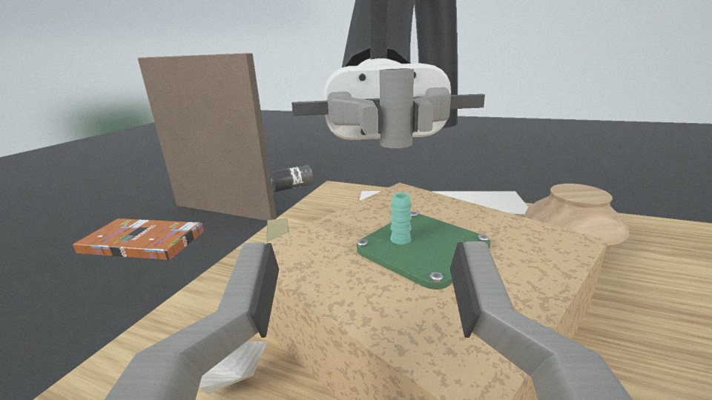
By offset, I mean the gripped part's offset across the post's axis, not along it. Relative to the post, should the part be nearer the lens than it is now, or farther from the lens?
Nearer

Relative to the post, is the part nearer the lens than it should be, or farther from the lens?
Farther

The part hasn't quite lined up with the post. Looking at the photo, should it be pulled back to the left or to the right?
It should be pulled back to the right.

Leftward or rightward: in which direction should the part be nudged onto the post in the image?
Rightward
